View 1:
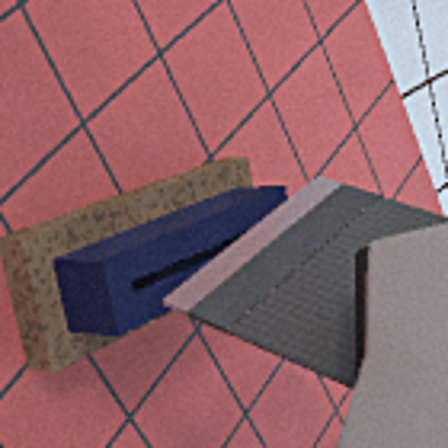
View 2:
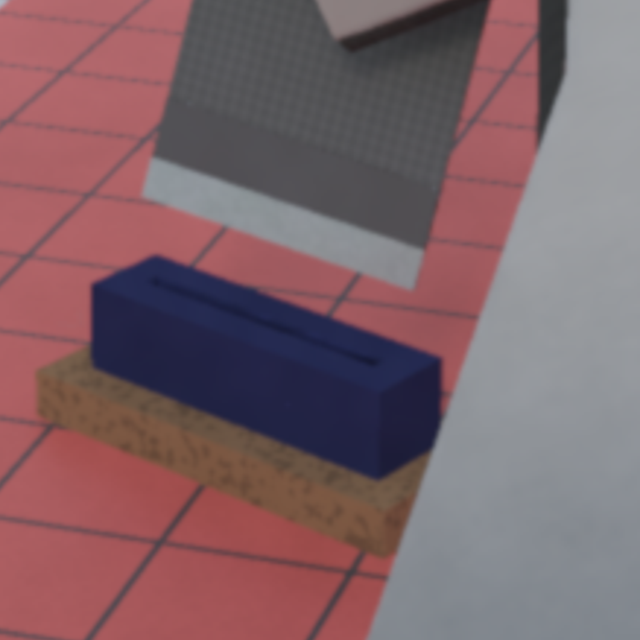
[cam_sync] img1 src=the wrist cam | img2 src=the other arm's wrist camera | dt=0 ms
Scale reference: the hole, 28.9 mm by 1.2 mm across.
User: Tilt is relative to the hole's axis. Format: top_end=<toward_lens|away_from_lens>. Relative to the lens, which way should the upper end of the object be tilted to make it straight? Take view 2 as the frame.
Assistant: top_end=toward_lens

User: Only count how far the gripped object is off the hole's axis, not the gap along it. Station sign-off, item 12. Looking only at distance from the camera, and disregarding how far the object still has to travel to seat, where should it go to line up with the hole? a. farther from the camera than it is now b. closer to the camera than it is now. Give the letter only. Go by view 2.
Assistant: a

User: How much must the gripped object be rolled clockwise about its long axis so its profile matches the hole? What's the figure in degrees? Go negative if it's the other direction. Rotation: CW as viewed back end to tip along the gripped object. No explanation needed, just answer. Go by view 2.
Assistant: +17

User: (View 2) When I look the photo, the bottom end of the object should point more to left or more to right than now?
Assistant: right

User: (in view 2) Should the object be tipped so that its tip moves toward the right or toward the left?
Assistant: Its tip should move toward the right.

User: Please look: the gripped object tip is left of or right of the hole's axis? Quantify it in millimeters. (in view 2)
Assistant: Right, 1.4 mm

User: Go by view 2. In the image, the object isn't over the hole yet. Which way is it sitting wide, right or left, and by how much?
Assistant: Right, 1.4 mm
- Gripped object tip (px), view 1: (245, 236)
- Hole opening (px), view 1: (209, 253)
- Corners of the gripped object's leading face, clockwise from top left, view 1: (165, 298), (315, 177), (316, 182), (166, 303)
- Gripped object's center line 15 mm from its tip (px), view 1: (344, 272)
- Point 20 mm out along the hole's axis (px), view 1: (335, 255)
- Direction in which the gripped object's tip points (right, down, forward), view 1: [-0.80, -0.30, 0.53]
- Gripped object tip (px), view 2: (277, 242)
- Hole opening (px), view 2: (262, 319)
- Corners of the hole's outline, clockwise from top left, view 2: (149, 281), (157, 277), (381, 359), (373, 364)
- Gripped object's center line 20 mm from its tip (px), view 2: (328, 40)
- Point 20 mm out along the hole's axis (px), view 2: (262, 128)
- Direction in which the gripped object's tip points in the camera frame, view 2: [-0.26, 0.96, 0.15]
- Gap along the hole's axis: 11.0 mm
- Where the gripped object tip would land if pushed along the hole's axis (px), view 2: (276, 348)
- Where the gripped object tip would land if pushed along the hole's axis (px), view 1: (178, 236)
